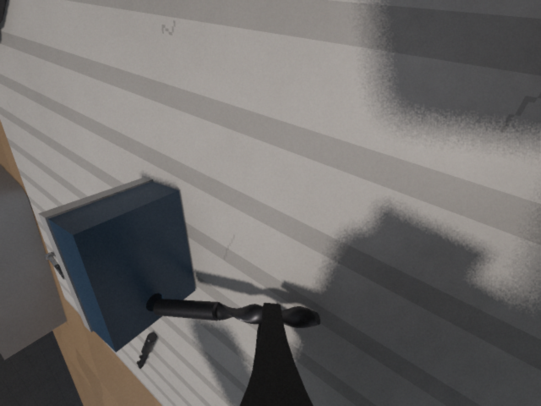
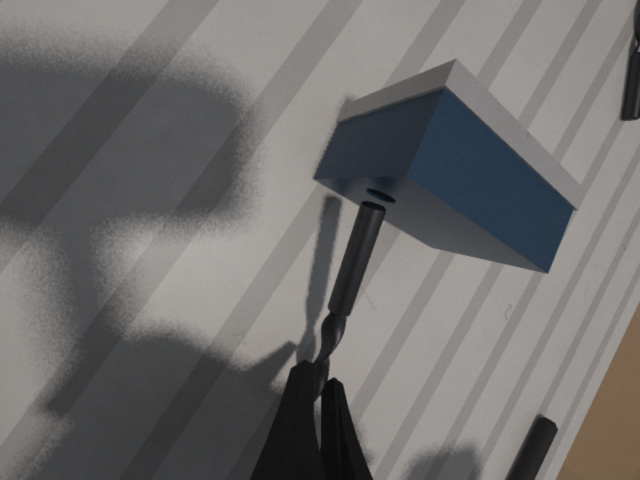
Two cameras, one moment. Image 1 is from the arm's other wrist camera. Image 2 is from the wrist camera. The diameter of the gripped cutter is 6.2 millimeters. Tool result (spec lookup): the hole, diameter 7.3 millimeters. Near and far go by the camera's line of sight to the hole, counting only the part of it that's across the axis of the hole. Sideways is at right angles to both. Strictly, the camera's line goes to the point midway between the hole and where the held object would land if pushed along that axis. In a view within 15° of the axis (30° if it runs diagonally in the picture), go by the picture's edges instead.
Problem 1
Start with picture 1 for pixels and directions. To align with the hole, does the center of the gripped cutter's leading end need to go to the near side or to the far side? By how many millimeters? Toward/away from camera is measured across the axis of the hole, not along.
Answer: 1 mm to the near side
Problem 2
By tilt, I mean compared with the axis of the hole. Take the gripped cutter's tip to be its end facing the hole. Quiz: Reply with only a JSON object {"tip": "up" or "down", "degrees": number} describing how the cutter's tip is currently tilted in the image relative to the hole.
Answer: {"tip": "down", "degrees": 19}
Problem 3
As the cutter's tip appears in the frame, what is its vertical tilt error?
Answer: Tip tilted down
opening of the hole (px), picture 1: (154, 302)
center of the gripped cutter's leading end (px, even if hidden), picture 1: (158, 306)
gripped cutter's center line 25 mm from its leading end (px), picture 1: (209, 310)
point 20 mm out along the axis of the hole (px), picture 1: (188, 325)
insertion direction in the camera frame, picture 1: [-0.82, -0.23, 0.53]
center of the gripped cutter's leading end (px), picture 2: (374, 204)
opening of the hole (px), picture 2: (380, 196)
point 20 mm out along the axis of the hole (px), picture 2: (346, 274)
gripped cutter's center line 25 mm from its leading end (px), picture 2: (342, 298)
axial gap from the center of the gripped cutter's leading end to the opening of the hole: 2 mm
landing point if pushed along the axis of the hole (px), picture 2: (378, 194)
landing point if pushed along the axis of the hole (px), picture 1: (154, 304)
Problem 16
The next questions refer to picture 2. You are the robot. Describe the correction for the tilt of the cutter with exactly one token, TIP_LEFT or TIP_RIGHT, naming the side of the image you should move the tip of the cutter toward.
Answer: TIP_RIGHT
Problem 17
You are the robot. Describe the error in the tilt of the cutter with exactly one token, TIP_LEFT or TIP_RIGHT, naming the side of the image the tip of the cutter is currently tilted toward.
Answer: TIP_LEFT
